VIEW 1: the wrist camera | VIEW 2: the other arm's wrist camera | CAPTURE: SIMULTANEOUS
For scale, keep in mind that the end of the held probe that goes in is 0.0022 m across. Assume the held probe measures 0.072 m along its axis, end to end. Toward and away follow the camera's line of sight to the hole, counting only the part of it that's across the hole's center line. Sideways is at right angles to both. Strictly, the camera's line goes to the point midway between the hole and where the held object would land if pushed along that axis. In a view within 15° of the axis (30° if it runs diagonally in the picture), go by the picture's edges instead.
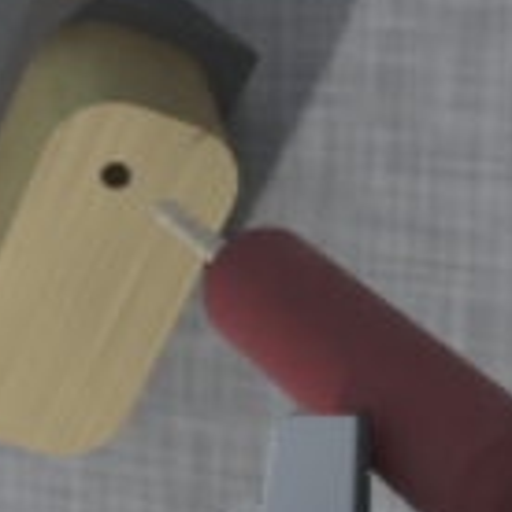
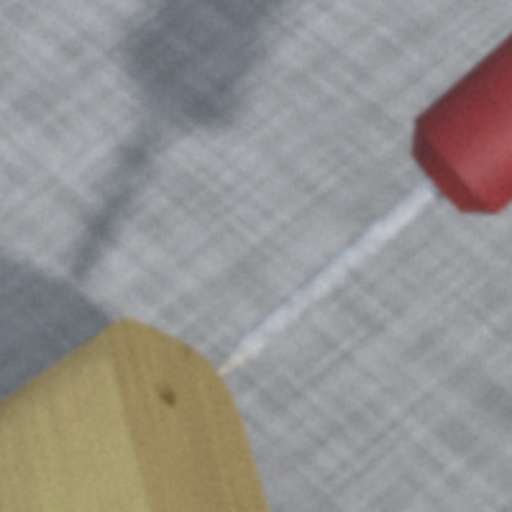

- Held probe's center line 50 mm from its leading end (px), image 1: (391, 393)
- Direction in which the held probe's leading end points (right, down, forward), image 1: [-0.43, -0.38, 0.82]

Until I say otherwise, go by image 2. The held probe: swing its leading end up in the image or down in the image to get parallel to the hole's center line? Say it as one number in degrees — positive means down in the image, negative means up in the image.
-8.0
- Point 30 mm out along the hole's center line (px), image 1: (158, 349)
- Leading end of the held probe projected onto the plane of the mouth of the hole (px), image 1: (149, 180)
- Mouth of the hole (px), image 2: (165, 391)
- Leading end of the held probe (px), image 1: (154, 199)
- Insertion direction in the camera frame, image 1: [-0.22, -0.57, 0.80]

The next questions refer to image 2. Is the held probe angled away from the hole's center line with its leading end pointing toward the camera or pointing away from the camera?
Toward

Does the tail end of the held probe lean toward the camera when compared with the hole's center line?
No
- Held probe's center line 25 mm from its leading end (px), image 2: (451, 170)
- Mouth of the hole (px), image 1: (116, 175)

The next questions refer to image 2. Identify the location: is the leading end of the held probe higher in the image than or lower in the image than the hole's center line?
Lower
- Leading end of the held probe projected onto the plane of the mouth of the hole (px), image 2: (185, 395)
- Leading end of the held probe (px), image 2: (218, 373)
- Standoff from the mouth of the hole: 3.7 mm

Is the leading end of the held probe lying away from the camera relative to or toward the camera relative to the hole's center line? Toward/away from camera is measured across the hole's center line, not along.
Away

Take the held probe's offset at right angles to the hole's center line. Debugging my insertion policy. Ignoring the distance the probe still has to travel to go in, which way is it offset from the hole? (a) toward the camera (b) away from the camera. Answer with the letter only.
b

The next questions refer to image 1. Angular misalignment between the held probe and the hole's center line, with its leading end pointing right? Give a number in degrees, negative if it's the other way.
-14.5

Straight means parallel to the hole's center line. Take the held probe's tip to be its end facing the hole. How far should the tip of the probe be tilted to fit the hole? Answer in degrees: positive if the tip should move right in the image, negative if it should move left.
+14.5°
